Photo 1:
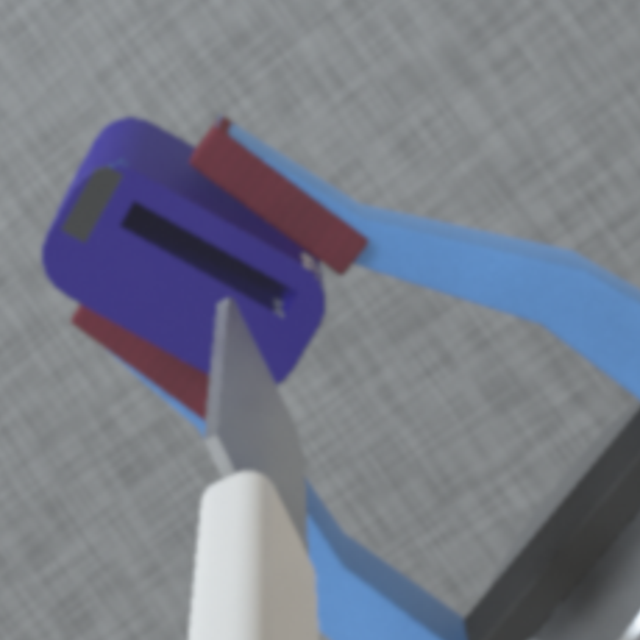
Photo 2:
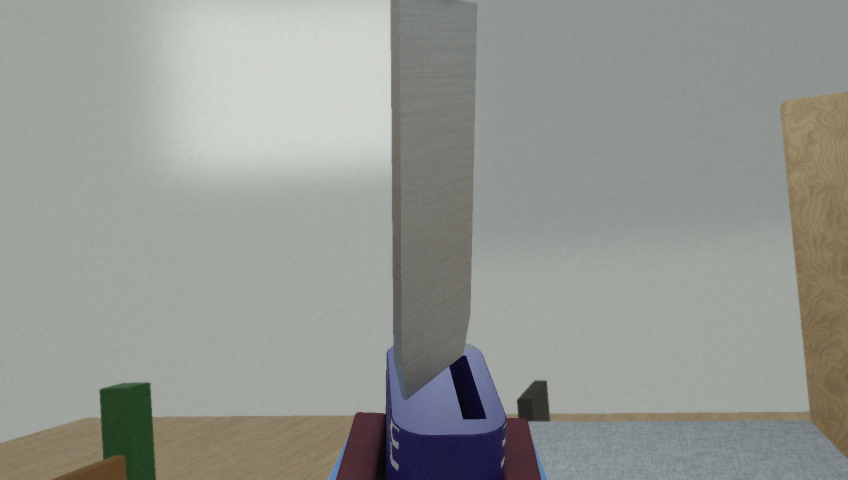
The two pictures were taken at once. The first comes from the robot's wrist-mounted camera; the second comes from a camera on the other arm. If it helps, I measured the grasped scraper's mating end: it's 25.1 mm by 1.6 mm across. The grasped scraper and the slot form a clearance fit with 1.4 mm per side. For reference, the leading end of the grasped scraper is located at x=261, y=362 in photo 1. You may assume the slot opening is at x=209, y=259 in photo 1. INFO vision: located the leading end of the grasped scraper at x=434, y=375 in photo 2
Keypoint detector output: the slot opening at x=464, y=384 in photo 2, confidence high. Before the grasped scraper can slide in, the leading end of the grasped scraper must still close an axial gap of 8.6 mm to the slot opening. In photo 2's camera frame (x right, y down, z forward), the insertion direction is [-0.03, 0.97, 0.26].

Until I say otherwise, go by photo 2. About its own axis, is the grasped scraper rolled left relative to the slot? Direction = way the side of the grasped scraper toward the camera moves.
Yes

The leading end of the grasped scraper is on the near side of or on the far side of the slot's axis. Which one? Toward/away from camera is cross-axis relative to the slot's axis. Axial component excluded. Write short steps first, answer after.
Photo 2: leading end at x=434, y=375, slot at x=464, y=384
Photo 1: leading end at x=261, y=362, slot at x=209, y=259
Let g be the gap along the axis, d the offset away from photo 2's camera, and s the offset to the right in photo 2
s ≈ -5.8 mm
In photo 2 it looks 1.2 mm out along the axis: 0.89 g + 0.45 d + 0.01 s = 1.2
In photo 1 it looks 8.8 mm across the axis (right is positive): -0.84 d + 0.54 s = 8.8
Solving: g = 8.6 mm, d = -14.2 mm
=> Near side

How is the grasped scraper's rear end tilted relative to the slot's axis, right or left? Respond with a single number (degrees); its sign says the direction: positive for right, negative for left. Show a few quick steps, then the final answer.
Leading end at x=434, y=375
50 mm back along its center line: x=437, y=96
If it were straight, that would be at x=444, y=96
The difference has a component of 7.1 px left
At about 6.12 px/mm, that's 7.1 / 6.12 = 1.2 mm
Its rear end leans asin(1.2 / 50) = 1° that way, so its leading end points right
=> -1
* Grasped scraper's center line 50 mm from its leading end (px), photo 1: x=259, y=485
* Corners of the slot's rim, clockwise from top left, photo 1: x=133, y=200, x=298, y=292, x=283, y=317, x=119, y=226
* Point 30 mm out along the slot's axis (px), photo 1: x=204, y=309
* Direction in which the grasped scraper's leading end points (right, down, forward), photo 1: [0.03, -0.24, 0.97]
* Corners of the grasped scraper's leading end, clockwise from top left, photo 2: x=402, y=398, x=459, y=354, x=462, y=355, x=406, y=400
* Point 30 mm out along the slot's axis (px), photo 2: x=471, y=243
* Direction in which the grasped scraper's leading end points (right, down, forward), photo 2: [0.00, 0.96, 0.26]
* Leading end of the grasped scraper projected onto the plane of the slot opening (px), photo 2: x=433, y=418
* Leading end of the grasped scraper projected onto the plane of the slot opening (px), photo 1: x=260, y=346

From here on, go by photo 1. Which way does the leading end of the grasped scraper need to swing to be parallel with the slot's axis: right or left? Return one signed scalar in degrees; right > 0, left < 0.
-1
